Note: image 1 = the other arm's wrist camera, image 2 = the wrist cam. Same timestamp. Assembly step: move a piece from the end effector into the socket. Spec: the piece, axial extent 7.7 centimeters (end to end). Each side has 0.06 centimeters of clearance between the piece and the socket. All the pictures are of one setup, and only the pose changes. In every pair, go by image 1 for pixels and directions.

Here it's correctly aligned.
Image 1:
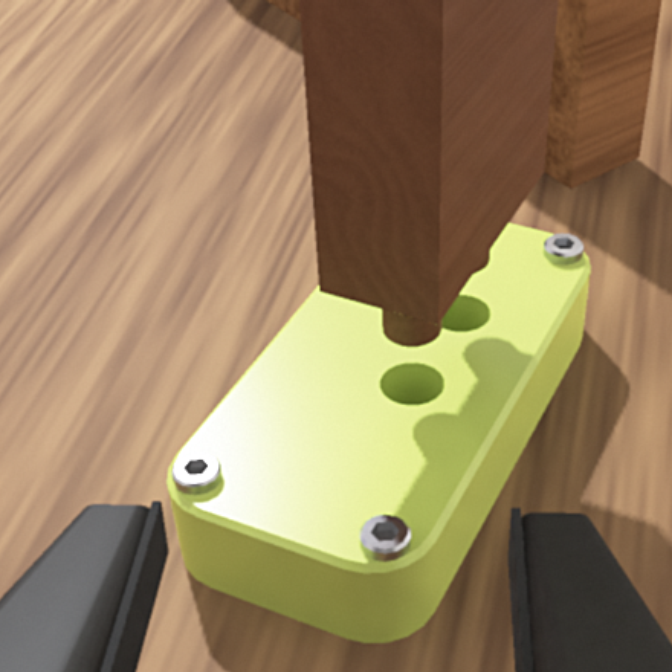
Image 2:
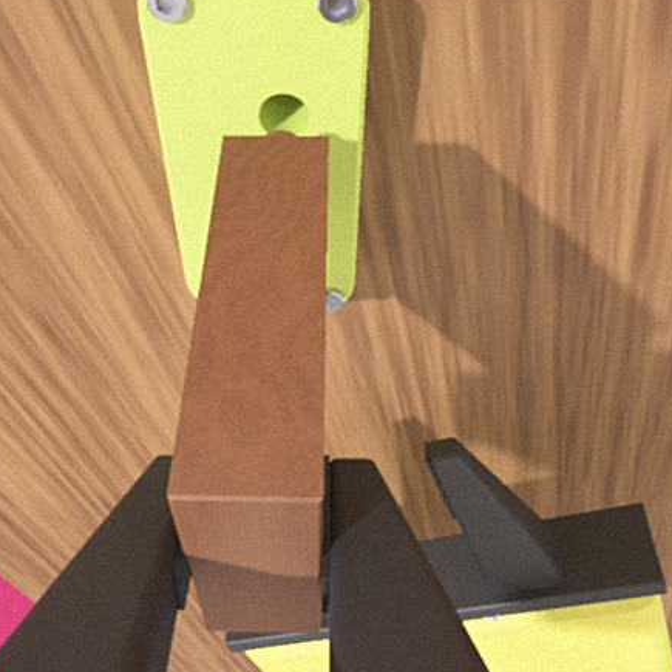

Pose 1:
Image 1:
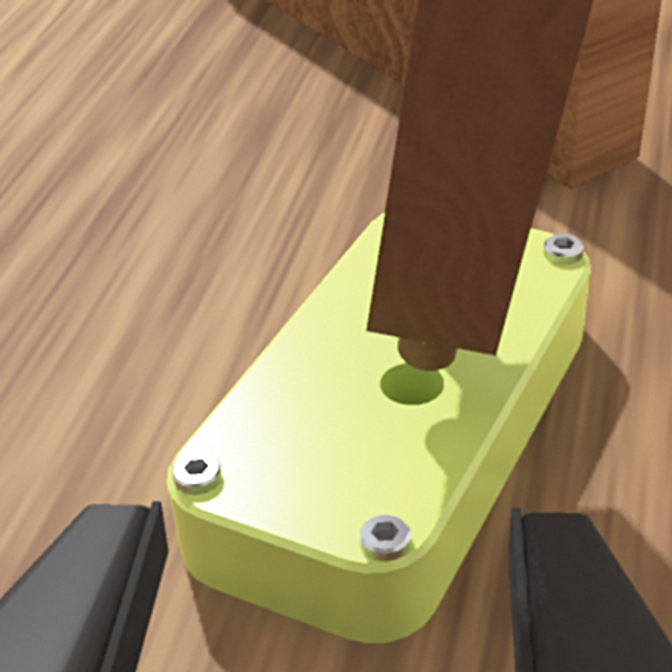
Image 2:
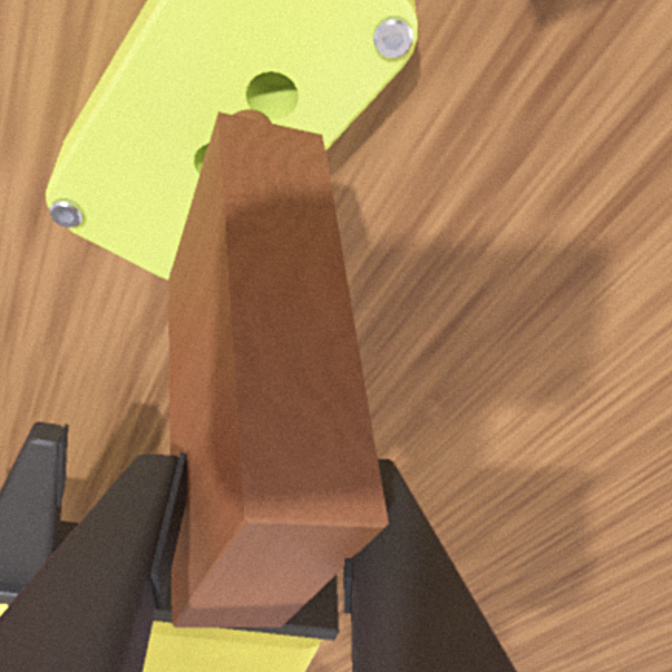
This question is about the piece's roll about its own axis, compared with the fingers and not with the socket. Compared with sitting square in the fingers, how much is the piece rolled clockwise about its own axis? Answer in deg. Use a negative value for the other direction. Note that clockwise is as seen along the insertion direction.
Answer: 20.0
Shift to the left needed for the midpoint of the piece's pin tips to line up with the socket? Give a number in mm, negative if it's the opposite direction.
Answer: -1
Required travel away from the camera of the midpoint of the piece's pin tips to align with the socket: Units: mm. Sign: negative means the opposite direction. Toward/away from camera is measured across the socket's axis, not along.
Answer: 2
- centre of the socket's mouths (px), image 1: (437, 347)
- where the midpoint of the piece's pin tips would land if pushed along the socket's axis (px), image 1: (432, 355)
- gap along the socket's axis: 8 mm

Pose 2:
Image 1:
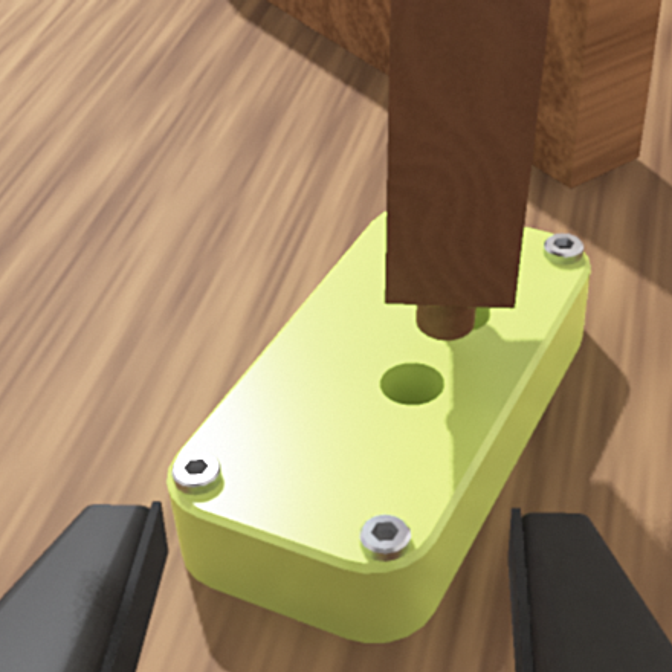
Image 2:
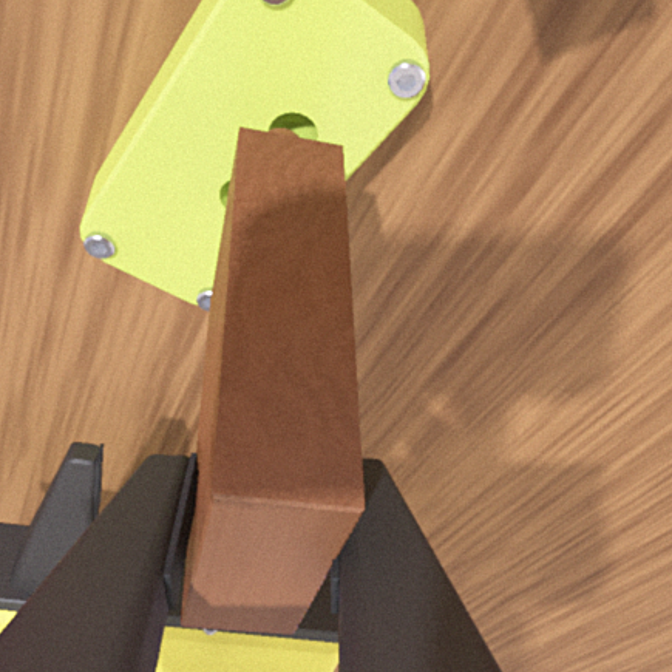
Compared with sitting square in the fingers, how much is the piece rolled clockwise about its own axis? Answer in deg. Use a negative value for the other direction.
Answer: 12.6
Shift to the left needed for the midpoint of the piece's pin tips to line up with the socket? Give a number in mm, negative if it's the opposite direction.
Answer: 1
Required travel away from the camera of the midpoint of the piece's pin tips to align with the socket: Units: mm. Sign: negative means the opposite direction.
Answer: -3
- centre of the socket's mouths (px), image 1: (437, 347)
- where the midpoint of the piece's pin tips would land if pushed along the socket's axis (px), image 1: (443, 335)
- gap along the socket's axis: 9 mm

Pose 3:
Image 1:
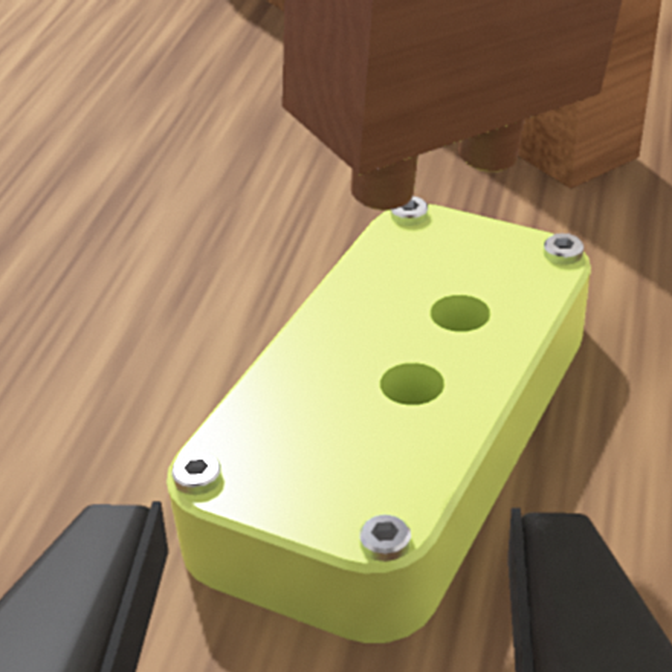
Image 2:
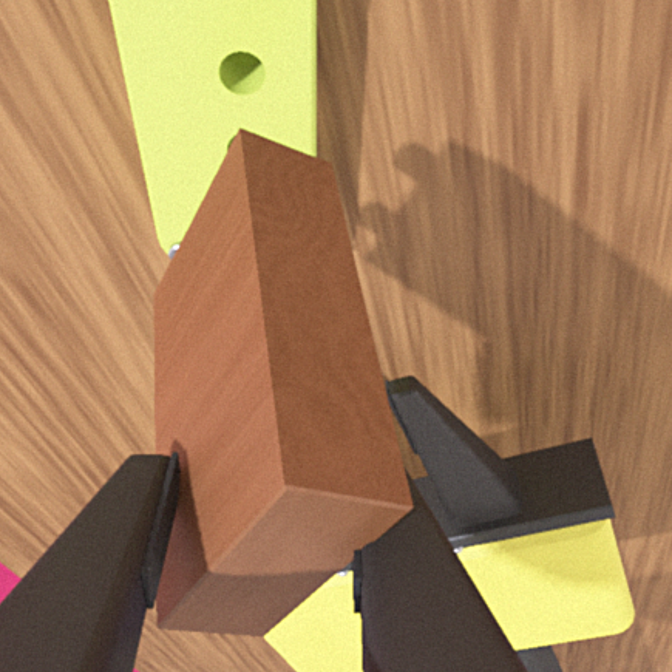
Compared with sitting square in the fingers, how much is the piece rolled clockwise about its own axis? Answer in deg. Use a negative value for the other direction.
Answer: 28.9
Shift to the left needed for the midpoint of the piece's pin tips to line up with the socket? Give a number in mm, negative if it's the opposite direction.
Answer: 0
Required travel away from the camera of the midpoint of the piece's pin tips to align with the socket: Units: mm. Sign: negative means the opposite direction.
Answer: -2
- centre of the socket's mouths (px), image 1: (437, 347)
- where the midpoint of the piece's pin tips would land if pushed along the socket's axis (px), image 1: (433, 337)
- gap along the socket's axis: 28 mm

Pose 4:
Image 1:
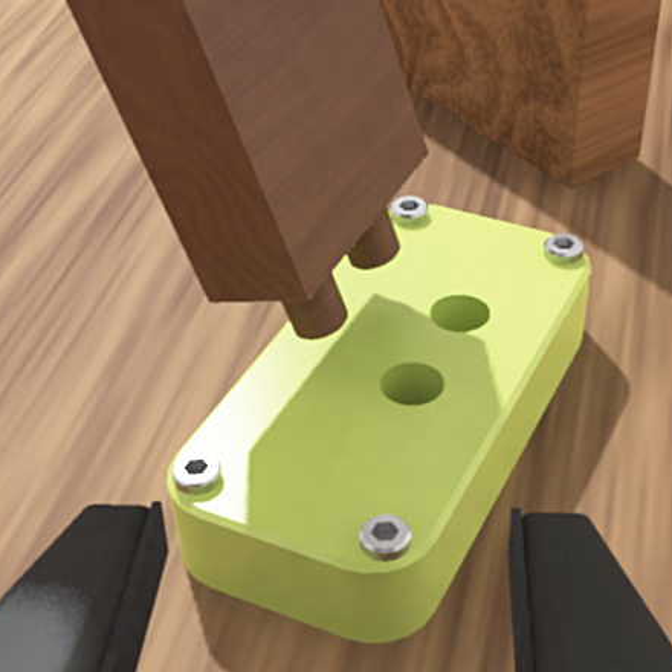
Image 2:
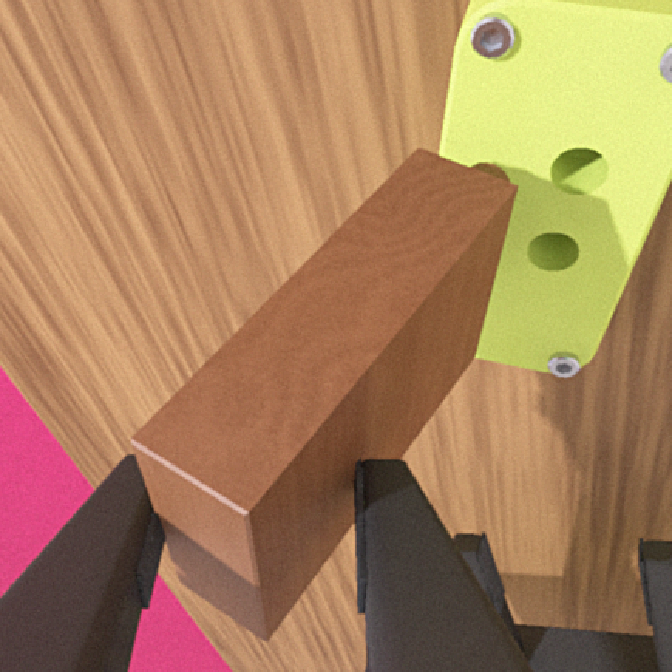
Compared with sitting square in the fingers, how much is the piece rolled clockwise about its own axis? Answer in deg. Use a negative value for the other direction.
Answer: -0.3
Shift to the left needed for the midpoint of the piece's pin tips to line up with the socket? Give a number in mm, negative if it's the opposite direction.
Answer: -13
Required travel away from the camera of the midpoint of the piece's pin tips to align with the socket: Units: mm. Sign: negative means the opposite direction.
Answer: -6
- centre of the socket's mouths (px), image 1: (437, 347)
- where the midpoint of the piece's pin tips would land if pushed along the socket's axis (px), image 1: (352, 324)
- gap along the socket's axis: 6 mm

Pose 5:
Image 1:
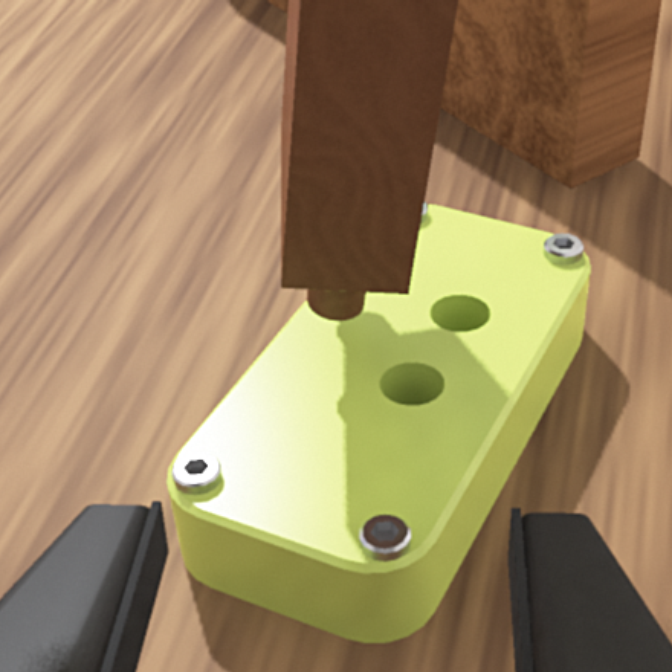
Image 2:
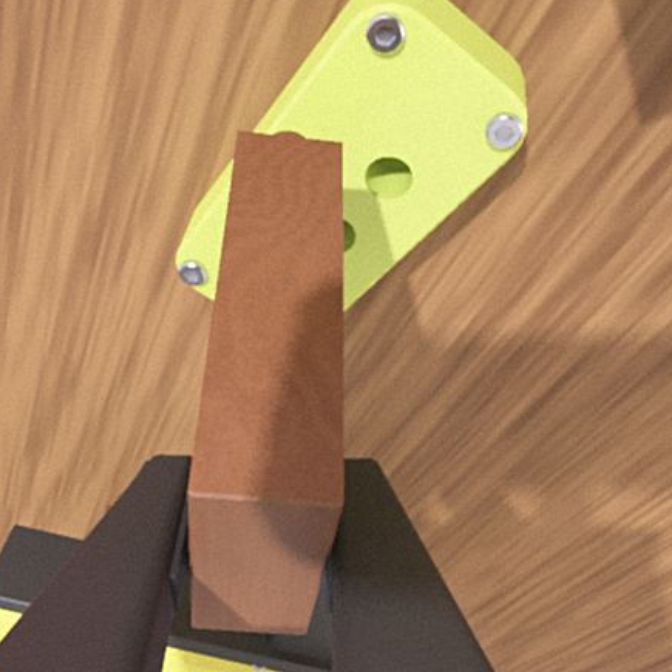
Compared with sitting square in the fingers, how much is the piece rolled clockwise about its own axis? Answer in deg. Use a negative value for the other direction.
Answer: 6.5
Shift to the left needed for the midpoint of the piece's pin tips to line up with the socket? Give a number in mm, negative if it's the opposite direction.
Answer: -15
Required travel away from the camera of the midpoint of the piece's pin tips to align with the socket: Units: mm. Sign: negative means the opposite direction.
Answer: -7
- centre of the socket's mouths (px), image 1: (437, 347)
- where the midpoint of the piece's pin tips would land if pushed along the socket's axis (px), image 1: (336, 318)
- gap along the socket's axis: 10 mm
